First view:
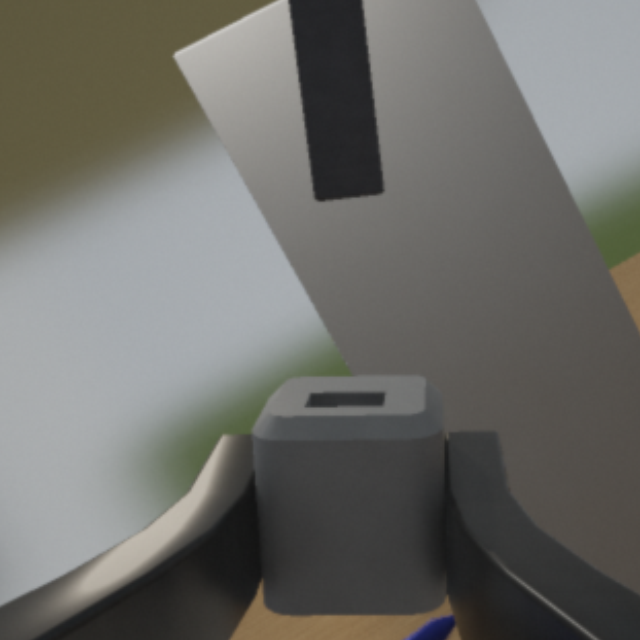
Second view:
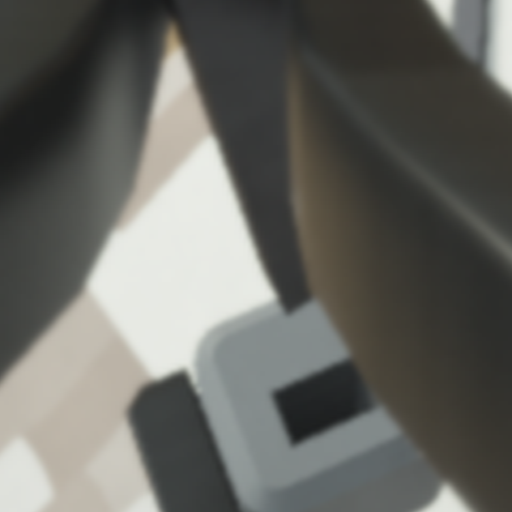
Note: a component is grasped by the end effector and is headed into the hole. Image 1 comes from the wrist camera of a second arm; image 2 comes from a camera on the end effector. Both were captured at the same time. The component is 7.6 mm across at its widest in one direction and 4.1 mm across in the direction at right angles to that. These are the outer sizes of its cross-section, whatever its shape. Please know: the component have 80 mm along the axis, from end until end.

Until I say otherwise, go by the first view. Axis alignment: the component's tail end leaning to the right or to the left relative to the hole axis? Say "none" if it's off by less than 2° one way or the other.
Left

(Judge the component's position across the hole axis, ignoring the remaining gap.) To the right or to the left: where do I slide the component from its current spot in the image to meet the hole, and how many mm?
To the left, 1.3 mm

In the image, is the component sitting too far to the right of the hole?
Yes

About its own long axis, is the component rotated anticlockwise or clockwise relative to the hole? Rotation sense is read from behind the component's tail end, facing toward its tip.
Anticlockwise

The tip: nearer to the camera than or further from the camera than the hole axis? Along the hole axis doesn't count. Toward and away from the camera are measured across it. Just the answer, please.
Further
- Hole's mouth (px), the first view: [346, 399]
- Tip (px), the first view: [349, 196]
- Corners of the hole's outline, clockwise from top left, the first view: [310, 392], [385, 391], [383, 406], [304, 407]
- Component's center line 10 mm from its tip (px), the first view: [338, 103]
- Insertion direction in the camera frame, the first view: [0.02, 0.97, 0.23]
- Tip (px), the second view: [314, 271]
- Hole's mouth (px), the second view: [325, 399]
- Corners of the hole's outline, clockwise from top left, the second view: [269, 392], [357, 353], [380, 407], [291, 447]
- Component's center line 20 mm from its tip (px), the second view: [289, 184]
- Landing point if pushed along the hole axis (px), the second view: [318, 358]
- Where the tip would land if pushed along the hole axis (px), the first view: [356, 389]
